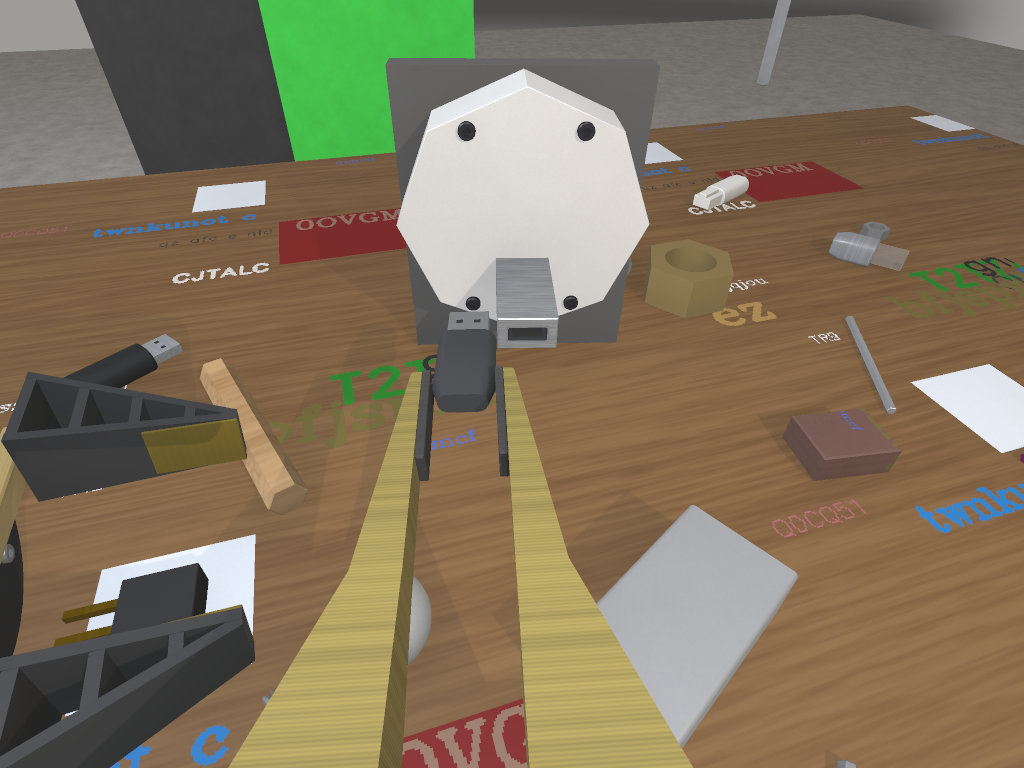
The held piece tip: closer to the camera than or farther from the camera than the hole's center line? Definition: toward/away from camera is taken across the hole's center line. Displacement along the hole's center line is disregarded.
closer
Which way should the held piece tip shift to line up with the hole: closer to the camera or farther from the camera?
farther
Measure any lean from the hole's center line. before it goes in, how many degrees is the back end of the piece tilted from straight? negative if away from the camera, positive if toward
+2°
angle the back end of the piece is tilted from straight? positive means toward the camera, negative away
+2°
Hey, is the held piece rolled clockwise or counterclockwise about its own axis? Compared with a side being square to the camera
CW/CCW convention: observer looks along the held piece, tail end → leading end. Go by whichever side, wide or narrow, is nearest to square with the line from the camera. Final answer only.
counterclockwise
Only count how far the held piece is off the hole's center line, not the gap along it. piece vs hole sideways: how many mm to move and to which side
18 mm, right
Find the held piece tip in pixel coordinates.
(469, 317)
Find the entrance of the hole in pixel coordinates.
(527, 334)
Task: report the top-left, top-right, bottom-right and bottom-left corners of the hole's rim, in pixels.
(508, 327), (547, 327), (546, 340), (508, 340)
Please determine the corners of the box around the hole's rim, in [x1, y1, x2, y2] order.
[508, 327, 547, 340]
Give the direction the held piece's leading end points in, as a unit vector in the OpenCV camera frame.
[-0.01, -0.62, 0.79]
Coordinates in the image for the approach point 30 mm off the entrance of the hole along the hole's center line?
(533, 396)
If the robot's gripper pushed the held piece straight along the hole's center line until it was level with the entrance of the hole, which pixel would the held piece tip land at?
(469, 314)
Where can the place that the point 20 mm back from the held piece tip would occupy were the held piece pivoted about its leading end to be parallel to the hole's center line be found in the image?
(468, 357)
